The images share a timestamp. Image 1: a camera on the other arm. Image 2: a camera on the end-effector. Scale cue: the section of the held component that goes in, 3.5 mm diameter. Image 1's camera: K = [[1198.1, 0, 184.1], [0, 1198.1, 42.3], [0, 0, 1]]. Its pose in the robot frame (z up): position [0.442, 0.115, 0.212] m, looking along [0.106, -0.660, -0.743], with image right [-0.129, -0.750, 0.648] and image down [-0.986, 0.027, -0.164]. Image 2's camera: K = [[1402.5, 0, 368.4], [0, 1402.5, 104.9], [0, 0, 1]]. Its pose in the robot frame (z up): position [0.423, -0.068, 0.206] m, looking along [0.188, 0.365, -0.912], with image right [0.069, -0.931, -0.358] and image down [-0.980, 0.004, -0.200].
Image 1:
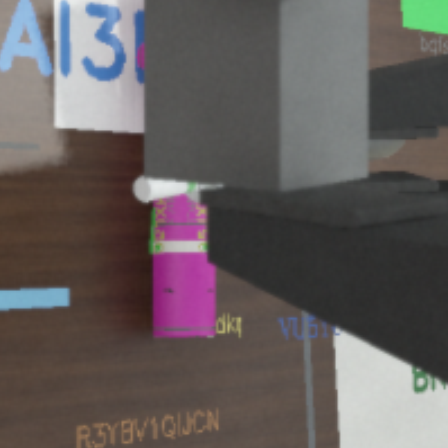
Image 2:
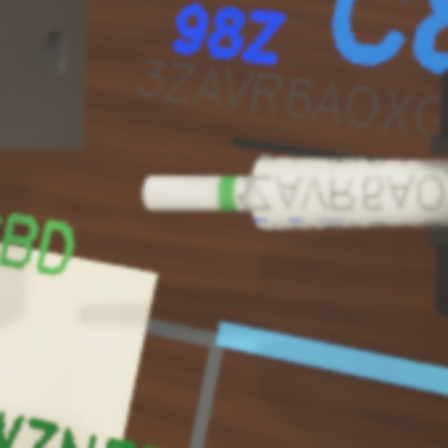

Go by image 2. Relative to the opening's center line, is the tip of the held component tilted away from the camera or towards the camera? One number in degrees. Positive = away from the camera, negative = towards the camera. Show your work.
If it were straight, the held component would be seen about 69° from end-on
It's seen about 68° from end-on
Its rear end leans 69 - 68 = 1° towards the camera, so its tip points away from the camera
Answer: 1
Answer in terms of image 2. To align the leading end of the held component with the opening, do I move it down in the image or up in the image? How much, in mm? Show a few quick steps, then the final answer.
Tip at (150, 193), opening at (55, 53)
Gap along the axis ≈ 0.2 mm
Pushed straight in, it lands at (147, 193)
Its miss has a component of 135.7 px down in the image
Scale that way ≈ 10.3 px/mm
Offset = 135.7 / 10.3 = 13.2 mm
Answer: up, 13.2 mm
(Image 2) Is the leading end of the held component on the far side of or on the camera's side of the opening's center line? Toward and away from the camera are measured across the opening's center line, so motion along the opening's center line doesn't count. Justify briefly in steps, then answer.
Image 2: tip at (150, 193), opening at (55, 53)
Image 1: tip at (142, 189), opening at (279, 103)
Let g be the gap along the axis, d the offset away from image 2's camera, and s the offset downward in image 2
s ≈ 13.2 mm
In image 2 it looks 9.9 mm out along the axis: 0.91 g + 0.42 d - 0.02 s = 9.9
In image 1 it looks -20.4 mm out along the axis: 0.57 g - 0.82 d - 0.07 s = -20.4
Solving: g = 0.2 mm, d = 23.9 mm
Answer: far side
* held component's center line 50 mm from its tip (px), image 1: (337, 150)
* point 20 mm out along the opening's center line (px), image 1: (359, 97)
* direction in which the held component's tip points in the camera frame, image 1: [-0.65, 0.04, -0.76]
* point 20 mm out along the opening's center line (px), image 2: (271, 58)
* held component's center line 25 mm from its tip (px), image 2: (381, 193)
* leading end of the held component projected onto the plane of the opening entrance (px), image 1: (141, 189)
